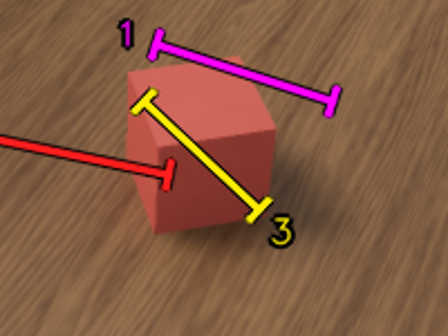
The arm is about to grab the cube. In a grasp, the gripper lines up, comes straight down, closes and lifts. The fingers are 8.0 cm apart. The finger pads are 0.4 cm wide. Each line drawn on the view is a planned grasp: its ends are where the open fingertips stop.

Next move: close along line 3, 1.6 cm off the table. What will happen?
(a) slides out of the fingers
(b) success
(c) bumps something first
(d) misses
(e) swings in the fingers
b
